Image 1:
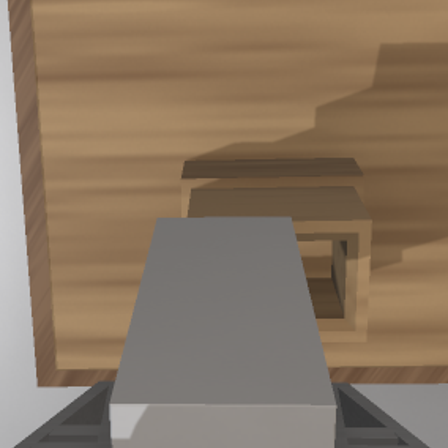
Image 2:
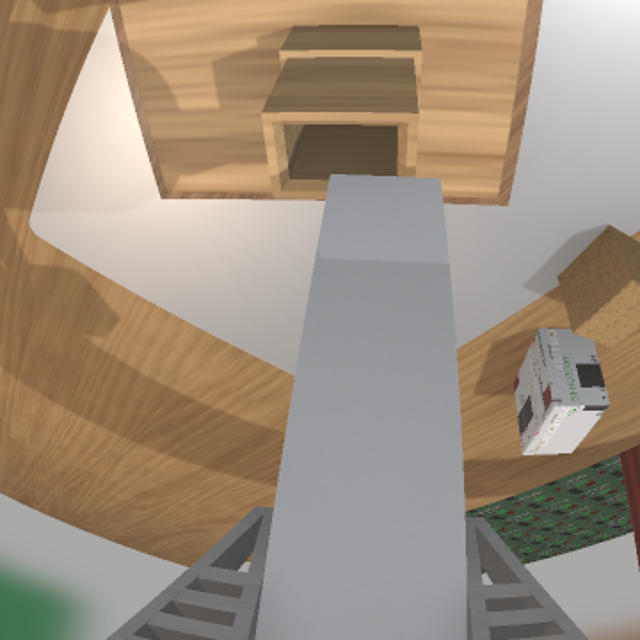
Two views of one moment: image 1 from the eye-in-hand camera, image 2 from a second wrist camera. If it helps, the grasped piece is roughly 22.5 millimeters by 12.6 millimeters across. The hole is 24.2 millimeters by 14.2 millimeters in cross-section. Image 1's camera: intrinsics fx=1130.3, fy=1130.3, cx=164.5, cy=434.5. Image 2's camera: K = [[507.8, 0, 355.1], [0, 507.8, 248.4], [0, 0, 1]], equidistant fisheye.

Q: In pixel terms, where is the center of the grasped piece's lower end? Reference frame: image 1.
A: [223, 253]

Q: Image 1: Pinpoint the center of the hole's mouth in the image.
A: [277, 283]

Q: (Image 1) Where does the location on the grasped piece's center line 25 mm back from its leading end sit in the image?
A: [223, 294]

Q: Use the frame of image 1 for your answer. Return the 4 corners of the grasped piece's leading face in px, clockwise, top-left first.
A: [157, 217], [291, 216], [288, 289], [158, 289]

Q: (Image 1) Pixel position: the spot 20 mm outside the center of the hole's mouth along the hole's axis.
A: [283, 317]

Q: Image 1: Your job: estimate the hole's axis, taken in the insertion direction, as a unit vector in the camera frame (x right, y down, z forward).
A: [0.05, -0.39, 0.92]

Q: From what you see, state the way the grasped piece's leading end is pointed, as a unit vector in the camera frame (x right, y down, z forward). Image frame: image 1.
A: [0.05, -0.39, 0.92]

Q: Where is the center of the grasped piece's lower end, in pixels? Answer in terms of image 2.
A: [384, 199]

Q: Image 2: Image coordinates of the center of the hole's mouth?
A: [340, 158]

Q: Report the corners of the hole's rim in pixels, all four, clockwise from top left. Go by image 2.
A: [281, 129], [398, 129], [396, 186], [288, 184]

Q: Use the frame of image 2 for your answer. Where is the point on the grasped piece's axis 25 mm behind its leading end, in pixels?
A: [381, 287]

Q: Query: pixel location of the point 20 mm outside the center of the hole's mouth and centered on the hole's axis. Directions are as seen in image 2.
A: [330, 217]

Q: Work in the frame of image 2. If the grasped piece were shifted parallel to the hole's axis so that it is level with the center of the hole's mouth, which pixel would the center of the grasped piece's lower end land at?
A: [385, 185]

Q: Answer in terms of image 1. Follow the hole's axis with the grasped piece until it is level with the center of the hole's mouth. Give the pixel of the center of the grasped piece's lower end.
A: [223, 246]

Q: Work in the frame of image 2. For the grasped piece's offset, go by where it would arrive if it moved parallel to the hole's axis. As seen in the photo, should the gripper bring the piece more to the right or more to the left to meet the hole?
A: It should bring it more to the left.

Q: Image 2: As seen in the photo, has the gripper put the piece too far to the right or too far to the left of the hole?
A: It has put it too far to the right.

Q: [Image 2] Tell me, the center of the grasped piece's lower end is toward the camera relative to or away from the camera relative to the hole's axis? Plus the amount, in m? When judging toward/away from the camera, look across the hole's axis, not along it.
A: away, 0.006 m

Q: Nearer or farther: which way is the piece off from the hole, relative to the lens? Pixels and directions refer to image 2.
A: Farther

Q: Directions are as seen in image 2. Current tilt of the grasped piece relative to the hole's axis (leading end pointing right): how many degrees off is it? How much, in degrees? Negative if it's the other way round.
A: 0

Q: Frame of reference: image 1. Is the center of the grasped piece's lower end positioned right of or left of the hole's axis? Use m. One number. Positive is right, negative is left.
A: -0.010

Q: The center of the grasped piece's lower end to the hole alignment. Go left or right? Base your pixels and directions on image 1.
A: right
